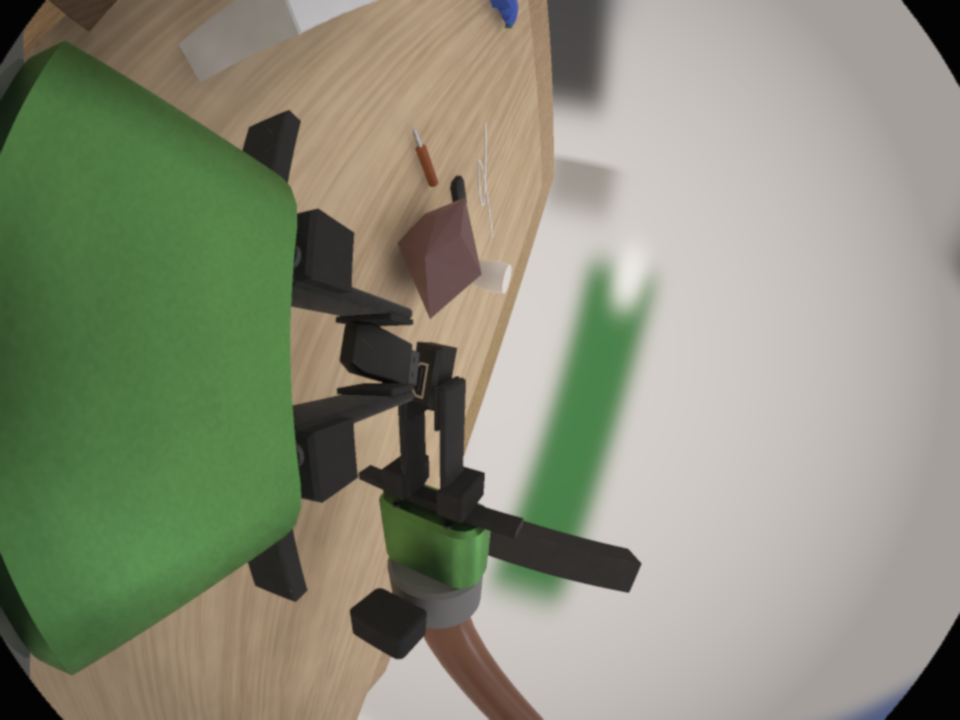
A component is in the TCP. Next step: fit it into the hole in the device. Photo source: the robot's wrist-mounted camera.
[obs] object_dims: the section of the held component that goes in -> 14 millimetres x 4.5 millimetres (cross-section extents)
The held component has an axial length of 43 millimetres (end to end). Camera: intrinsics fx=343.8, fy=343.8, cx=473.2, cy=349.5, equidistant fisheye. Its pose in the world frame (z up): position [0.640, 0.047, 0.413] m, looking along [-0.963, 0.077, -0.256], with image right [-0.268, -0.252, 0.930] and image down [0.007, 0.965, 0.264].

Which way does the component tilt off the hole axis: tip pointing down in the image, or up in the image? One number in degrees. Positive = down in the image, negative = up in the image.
14
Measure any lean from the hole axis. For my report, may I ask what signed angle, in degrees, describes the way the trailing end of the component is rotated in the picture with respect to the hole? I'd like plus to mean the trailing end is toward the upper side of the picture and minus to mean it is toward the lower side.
+14°
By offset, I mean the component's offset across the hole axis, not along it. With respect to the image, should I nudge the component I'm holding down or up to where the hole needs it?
down
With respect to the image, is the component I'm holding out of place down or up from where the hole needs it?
up
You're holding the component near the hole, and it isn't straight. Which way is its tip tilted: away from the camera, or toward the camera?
away
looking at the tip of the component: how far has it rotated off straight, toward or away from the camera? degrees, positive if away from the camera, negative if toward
+5°
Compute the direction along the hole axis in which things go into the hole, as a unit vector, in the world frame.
[-0.99, -0.03, 0.14]
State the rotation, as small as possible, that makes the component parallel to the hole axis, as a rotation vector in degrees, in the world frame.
[2, -1, 14]
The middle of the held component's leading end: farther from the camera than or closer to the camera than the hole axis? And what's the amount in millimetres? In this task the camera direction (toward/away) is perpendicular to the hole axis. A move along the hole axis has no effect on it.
closer, 5.3 mm
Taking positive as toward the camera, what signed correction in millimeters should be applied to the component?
-5.3 mm
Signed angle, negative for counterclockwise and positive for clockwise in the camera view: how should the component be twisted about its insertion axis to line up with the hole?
13°
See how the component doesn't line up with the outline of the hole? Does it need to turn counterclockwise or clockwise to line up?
clockwise
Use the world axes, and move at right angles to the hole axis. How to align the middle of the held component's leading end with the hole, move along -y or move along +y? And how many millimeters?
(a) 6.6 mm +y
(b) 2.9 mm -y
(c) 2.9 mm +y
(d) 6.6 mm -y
a
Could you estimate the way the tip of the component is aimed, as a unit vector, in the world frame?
[-0.96, 0.22, 0.15]
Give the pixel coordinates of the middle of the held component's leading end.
(413, 369)
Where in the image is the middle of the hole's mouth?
(419, 379)
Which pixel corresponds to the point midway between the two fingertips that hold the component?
(388, 354)
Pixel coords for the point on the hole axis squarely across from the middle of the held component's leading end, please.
(405, 381)
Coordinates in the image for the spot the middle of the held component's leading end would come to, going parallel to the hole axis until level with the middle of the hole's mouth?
(427, 368)
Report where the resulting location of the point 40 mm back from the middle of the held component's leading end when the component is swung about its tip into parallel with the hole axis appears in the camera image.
(347, 374)
